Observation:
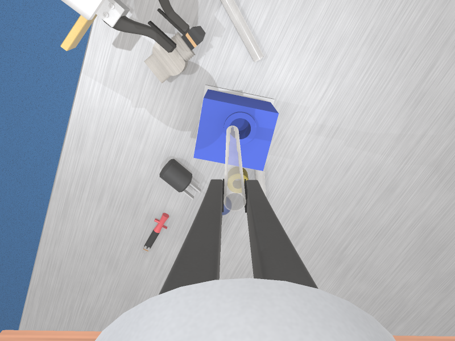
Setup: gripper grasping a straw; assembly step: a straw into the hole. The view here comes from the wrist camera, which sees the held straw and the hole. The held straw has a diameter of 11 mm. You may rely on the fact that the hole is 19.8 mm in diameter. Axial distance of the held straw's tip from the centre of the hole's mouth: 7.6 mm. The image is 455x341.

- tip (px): x=232, y=131
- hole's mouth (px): x=240, y=128
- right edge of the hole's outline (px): x=250, y=127
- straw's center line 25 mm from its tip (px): x=232, y=139
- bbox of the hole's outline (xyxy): [229, 118, 250, 139]
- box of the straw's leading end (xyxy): [226, 125, 238, 137]
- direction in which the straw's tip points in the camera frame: [0.01, -0.39, 0.92]
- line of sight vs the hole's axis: 15.1°
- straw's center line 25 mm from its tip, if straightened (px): x=232, y=139
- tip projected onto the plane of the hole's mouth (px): x=232, y=129
